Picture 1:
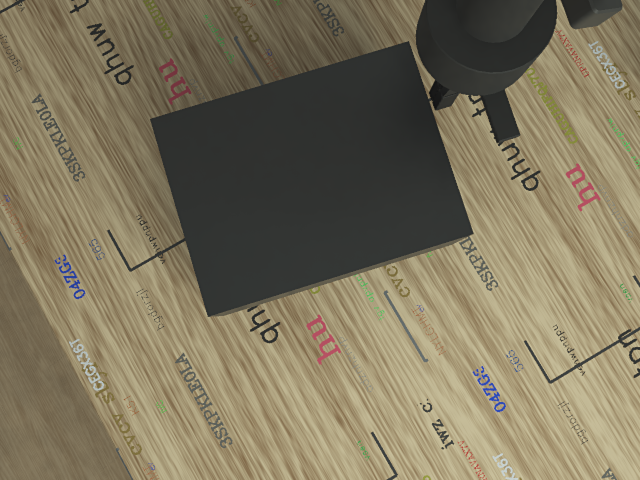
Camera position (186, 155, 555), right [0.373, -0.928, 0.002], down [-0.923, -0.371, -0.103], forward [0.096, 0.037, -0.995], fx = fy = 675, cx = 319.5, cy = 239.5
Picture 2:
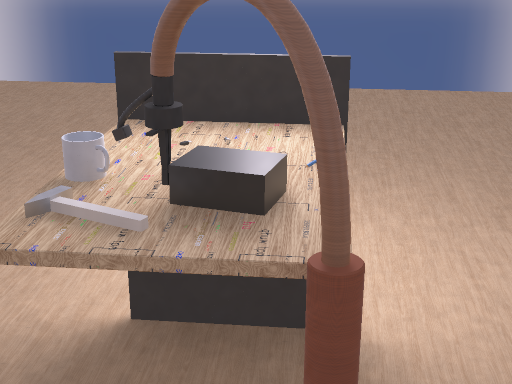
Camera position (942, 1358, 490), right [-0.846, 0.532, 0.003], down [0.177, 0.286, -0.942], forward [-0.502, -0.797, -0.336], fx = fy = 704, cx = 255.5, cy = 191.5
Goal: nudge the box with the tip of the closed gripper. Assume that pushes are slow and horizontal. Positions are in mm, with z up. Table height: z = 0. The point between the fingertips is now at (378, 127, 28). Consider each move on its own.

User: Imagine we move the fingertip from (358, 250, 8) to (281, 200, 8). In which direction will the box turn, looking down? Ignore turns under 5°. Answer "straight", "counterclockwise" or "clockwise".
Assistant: straight

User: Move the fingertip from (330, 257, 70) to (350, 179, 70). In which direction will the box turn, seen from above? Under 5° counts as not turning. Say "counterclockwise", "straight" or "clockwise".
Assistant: clockwise

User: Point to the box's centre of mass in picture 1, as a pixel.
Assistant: (311, 186)

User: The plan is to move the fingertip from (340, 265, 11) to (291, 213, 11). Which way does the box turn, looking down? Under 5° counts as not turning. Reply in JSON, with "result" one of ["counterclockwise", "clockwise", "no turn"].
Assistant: {"result": "no turn"}

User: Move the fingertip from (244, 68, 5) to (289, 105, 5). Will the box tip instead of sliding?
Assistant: No.

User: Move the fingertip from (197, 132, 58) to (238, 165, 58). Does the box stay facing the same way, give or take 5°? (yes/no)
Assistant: yes

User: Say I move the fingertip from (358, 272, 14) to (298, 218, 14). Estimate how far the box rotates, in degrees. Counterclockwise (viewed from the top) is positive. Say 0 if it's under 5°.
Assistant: 0

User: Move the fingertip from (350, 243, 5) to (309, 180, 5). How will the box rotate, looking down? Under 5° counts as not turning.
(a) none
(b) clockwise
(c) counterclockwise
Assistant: b

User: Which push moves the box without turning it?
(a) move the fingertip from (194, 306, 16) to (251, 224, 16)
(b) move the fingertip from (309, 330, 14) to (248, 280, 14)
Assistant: (a)

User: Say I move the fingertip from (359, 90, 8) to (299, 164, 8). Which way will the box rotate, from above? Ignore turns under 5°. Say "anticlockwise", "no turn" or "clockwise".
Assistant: no turn

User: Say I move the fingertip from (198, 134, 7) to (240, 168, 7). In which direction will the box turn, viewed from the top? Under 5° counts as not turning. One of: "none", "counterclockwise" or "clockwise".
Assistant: none

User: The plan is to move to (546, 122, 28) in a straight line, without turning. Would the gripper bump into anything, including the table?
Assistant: No.

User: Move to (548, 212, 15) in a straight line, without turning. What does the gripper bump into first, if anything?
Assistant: The hammer

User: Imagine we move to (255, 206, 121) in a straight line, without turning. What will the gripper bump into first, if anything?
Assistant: The box
